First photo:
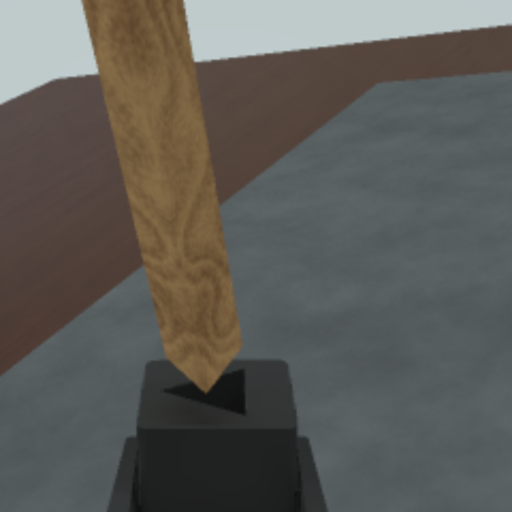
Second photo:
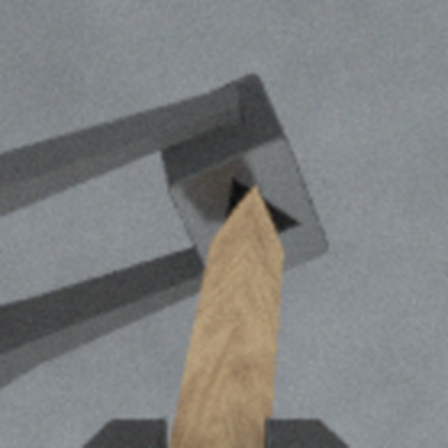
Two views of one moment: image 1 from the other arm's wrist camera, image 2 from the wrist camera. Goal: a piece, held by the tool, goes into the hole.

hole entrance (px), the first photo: [216, 390]
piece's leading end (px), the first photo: [205, 365]
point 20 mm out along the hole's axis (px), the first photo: [216, 284]
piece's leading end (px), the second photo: [250, 225]
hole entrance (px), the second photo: [251, 221]
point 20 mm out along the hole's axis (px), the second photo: [268, 273]
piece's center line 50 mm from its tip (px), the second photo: [231, 360]
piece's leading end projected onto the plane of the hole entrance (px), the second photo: [245, 212]
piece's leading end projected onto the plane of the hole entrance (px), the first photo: [205, 391]
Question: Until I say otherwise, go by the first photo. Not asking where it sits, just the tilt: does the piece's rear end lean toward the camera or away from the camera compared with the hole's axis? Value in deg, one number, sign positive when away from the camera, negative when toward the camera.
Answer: -9.3
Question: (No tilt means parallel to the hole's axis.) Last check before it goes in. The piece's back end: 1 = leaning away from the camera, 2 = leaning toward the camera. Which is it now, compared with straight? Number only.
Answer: 2
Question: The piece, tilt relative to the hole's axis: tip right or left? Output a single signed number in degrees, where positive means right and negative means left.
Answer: 8.8
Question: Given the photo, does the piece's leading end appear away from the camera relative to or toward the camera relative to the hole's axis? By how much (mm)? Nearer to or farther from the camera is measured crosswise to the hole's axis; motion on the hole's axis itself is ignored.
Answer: toward, 0.3 mm
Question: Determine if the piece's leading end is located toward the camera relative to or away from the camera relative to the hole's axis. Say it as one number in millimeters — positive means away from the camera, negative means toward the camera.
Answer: -0.3
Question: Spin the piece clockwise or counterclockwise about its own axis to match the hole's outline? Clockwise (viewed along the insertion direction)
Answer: counterclockwise
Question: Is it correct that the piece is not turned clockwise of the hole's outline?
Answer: No
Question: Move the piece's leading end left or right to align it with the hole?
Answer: right
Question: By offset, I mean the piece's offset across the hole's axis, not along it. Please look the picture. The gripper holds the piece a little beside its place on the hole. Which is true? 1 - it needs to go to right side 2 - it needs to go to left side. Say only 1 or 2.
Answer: 1
